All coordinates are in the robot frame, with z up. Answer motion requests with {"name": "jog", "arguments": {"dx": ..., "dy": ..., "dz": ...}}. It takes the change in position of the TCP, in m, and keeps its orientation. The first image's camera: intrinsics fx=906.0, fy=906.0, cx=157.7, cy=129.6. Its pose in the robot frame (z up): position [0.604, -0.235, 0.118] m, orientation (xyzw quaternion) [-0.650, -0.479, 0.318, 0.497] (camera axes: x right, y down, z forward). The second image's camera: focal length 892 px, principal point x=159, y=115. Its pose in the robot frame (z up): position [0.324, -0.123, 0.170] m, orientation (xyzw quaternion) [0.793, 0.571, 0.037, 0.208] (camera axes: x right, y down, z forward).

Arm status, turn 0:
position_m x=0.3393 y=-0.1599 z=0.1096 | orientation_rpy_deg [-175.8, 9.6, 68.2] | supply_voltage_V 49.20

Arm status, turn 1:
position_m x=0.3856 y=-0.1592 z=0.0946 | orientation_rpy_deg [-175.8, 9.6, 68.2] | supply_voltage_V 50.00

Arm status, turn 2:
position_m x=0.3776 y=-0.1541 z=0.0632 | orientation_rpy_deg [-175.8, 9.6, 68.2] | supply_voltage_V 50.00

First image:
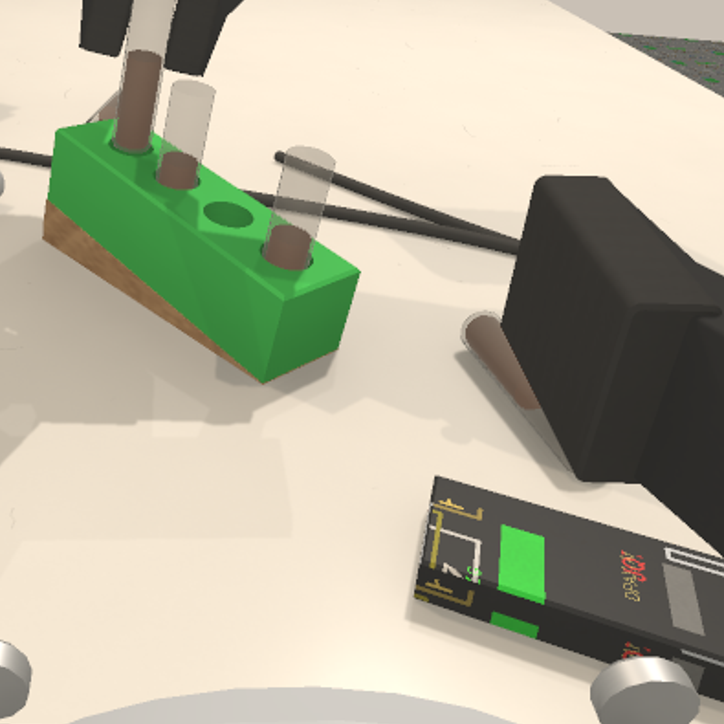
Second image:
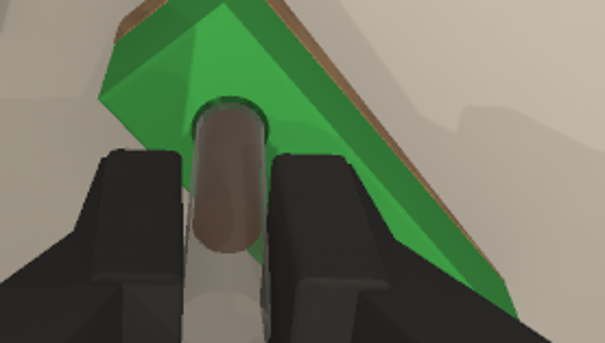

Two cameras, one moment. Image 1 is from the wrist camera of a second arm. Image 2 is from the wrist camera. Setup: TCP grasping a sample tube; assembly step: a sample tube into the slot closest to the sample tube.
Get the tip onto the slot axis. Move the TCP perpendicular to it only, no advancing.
{"name": "jog", "arguments": {"dx": 0.0002, "dy": -0.0001, "dz": 0.0000}}
